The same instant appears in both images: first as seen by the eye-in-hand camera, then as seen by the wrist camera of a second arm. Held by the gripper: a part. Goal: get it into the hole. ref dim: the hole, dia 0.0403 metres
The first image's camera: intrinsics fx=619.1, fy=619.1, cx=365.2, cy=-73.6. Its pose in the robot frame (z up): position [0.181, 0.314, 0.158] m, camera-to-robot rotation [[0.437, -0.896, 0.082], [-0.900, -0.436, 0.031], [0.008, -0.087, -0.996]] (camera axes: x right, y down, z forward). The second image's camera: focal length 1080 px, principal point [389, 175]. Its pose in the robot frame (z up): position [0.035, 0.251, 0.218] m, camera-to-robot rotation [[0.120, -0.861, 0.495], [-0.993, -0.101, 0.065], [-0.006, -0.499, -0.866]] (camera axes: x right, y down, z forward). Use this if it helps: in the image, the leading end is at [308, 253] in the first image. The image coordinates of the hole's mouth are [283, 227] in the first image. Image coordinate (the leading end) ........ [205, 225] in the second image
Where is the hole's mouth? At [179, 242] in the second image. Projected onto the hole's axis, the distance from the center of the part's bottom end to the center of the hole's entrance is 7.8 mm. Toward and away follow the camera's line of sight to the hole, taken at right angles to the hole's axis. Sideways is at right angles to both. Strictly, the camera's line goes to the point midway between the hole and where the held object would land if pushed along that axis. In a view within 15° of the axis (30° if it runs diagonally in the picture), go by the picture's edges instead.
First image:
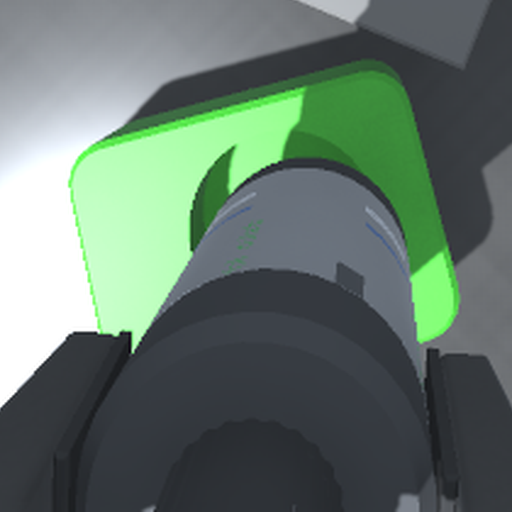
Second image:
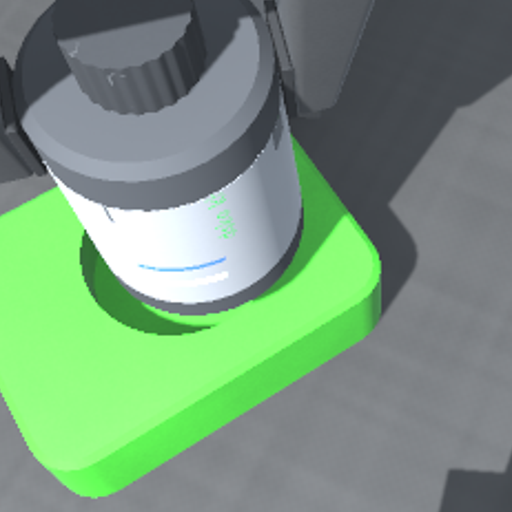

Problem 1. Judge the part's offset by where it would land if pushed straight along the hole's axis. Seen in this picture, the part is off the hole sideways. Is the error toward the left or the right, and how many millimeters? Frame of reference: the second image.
Toward the right, 5.8 mm

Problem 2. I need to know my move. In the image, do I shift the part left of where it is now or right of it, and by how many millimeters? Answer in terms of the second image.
Left of it, 5.8 mm

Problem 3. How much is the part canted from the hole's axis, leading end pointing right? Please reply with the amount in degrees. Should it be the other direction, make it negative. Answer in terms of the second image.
1

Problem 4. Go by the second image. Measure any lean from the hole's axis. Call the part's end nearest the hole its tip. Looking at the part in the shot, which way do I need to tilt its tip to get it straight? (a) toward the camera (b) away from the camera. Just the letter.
a

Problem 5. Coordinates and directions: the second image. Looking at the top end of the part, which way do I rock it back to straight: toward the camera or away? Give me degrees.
Away from the camera, 2°

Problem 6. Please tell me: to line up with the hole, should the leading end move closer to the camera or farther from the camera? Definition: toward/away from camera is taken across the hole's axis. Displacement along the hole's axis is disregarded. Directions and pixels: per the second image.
farther

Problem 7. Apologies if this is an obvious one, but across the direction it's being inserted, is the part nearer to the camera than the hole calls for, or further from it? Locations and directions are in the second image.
nearer
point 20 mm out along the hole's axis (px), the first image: [269, 271]
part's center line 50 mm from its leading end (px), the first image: [265, 452]
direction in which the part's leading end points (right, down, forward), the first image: [0.01, 0.06, 1.00]
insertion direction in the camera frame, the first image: [-0.01, 0.09, 1.00]
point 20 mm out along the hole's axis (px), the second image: [161, 195]
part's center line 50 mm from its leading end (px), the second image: [152, 89]
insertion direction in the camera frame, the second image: [0.01, 0.50, 0.87]
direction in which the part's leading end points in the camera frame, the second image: [0.01, 0.47, 0.88]
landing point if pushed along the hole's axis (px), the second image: [210, 243]
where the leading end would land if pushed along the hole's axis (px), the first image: [311, 237]

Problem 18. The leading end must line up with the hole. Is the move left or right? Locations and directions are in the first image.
left

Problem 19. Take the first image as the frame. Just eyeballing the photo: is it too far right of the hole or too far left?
It's too far right.
